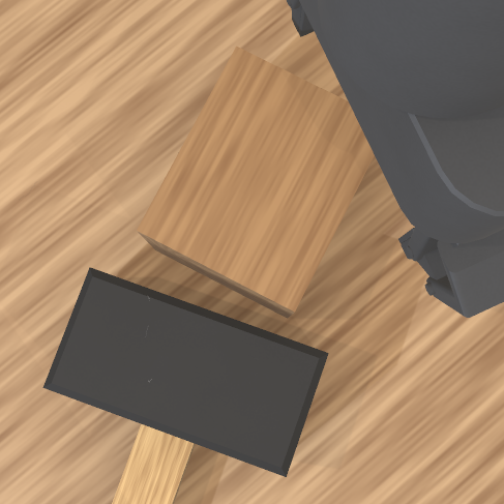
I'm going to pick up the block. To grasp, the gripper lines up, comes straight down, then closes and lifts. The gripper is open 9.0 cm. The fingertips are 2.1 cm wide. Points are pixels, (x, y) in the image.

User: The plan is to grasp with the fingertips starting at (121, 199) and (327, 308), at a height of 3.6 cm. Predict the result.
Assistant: It's held firmly, and lifts cleanly.
